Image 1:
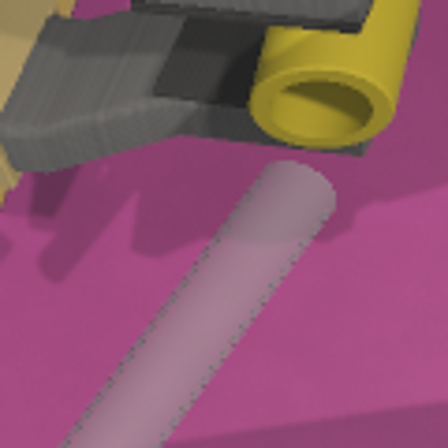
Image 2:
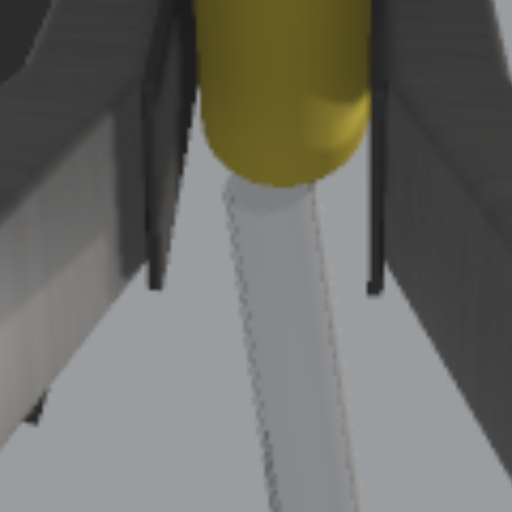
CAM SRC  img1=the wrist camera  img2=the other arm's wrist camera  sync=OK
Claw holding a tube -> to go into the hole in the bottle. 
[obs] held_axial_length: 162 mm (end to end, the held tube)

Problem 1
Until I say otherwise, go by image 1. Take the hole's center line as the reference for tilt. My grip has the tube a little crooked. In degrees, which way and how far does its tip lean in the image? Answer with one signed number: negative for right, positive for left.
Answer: -19°

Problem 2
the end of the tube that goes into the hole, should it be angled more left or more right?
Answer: left

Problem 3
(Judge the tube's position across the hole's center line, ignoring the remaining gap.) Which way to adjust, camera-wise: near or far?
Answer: Near.
